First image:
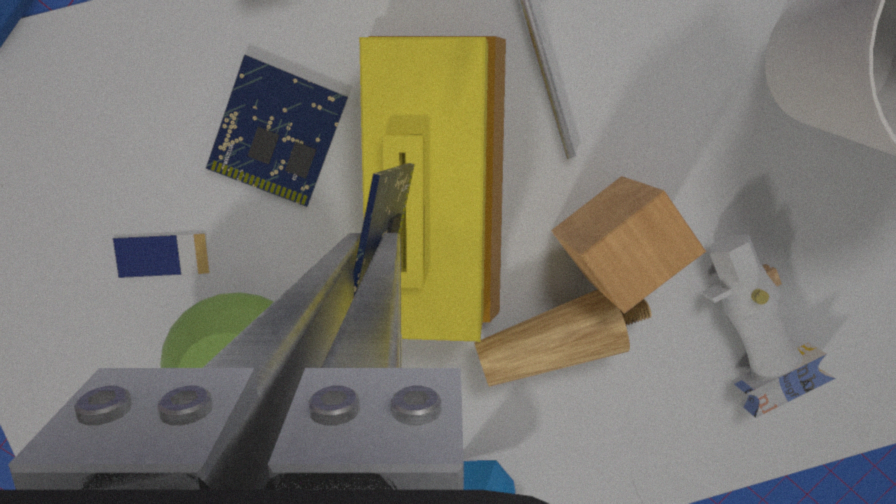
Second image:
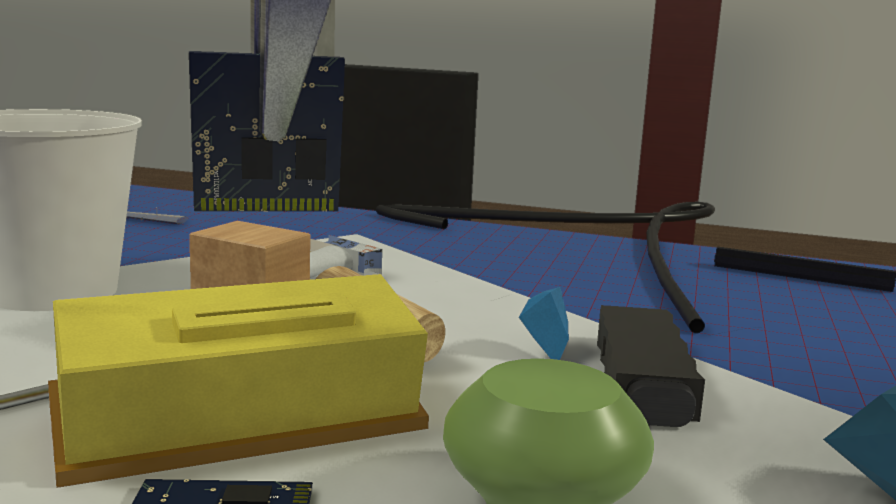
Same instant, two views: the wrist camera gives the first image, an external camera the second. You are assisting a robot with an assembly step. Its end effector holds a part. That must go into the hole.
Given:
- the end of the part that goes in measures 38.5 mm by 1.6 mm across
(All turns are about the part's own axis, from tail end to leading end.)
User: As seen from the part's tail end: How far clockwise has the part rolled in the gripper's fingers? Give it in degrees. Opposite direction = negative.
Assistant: 13
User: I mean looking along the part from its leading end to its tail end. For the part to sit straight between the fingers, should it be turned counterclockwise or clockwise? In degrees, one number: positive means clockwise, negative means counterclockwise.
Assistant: 13
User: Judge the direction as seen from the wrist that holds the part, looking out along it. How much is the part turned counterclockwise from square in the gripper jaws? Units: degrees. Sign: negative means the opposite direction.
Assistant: -13
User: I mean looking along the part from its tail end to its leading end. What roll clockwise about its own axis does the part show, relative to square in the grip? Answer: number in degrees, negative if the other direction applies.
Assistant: 13
